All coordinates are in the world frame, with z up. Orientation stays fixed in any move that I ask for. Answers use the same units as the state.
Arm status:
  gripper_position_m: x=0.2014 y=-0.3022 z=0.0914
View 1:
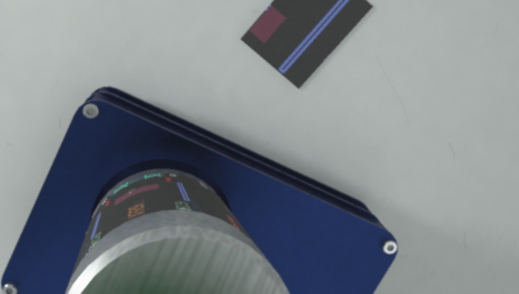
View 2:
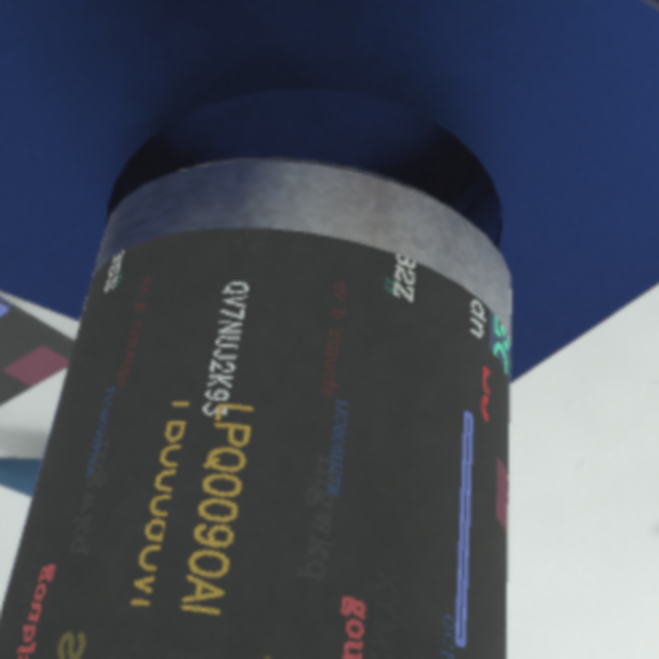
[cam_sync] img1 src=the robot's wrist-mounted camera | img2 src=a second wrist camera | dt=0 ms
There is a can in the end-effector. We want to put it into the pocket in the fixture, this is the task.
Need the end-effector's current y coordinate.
-0.3022
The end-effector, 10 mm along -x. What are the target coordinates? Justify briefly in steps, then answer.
Now at x=0.2014 y=-0.3022 z=0.0914
Move by x=-0.0100 y=0.0000 z=0.0000
x: 0.2014 - 0.0100 = 0.1914
y: -0.3022 + 0.0000 = -0.3022
z: 0.0914 + 0.0000 = 0.0914
So: x=0.1914 y=-0.3022 z=0.0914
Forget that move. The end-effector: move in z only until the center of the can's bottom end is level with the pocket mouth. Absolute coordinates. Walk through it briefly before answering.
Now at x=0.2014 y=-0.3022 z=0.0914
Move by x=0.0000 y=0.0000 z=-0.0071
x: 0.2014 + 0.0000 = 0.2014
y: -0.3022 + 0.0000 = -0.3022
z: 0.0914 - 0.0071 = 0.0843
So: x=0.2014 y=-0.3022 z=0.0843
